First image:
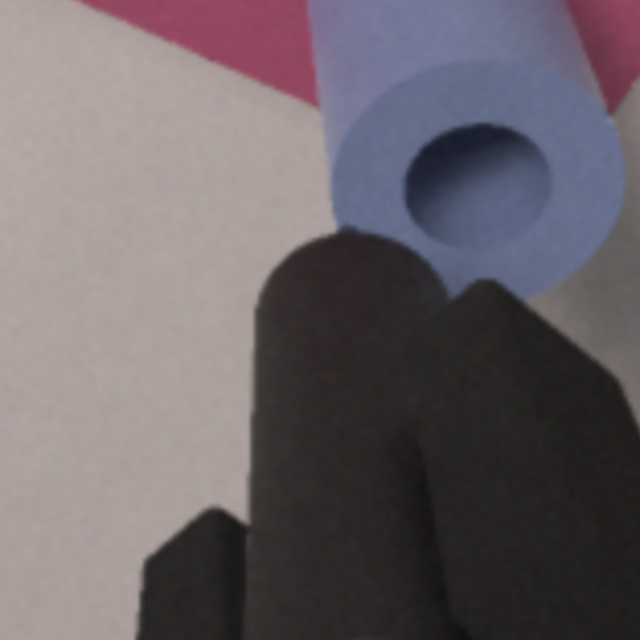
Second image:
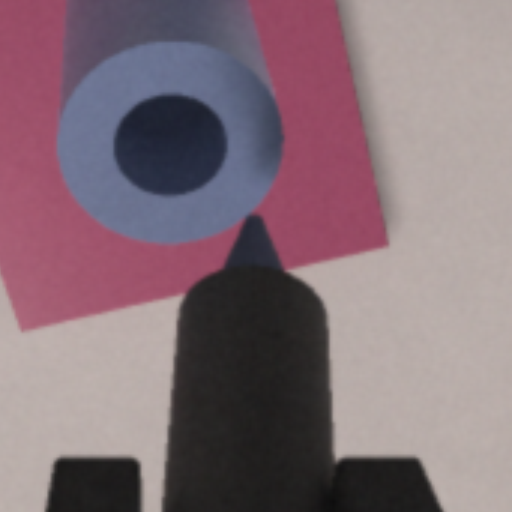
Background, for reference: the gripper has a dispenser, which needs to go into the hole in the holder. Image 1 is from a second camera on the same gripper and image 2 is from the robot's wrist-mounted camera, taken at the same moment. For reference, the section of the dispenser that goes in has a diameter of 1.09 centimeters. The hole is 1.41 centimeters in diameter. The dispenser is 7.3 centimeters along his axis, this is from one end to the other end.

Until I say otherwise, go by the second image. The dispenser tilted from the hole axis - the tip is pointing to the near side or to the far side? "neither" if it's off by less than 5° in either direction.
near side
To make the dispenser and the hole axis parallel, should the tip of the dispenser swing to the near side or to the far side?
far side
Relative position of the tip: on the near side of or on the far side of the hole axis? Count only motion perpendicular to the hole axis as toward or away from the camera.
far side
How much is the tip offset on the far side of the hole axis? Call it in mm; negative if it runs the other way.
9.4
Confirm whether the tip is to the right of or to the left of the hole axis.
right
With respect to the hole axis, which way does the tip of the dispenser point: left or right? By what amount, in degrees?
7° right
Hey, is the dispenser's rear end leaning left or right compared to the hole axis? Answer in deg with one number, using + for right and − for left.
-7
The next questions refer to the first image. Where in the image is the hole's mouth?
(477, 187)
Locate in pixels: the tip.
(346, 235)
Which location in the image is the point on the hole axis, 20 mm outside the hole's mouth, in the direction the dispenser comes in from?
(510, 318)
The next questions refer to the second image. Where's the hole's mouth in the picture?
(170, 145)
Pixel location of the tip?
(254, 220)
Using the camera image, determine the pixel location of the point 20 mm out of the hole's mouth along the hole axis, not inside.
(178, 228)
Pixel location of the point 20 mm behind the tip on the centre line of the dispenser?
(252, 335)
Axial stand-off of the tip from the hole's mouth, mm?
4.6 mm
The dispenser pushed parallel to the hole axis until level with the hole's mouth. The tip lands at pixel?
(250, 201)
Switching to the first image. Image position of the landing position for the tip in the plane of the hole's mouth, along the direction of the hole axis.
(343, 207)
